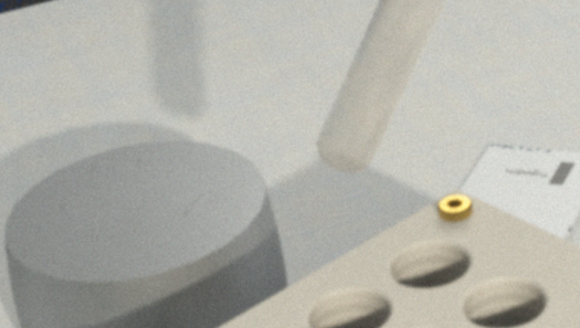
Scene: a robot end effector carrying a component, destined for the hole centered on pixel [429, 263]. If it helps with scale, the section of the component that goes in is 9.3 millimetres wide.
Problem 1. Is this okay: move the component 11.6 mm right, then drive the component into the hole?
No. Swing the component's back end 26.8° left and 9.4° to the far side, pivoting on its bottom. Then make that move, and slide it straight in.

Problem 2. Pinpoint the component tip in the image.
[342, 155]

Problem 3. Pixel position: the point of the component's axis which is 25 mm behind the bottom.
[398, 32]

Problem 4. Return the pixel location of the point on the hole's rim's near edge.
[433, 286]

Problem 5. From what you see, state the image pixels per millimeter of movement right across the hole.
6.1

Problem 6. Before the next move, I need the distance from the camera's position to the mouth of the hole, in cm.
30.3 cm

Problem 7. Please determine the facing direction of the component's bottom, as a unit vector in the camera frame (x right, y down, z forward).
[-0.38, 0.77, 0.51]

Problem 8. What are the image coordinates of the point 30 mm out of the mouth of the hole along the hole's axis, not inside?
[409, 105]

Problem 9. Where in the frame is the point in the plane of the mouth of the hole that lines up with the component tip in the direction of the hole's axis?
[359, 272]
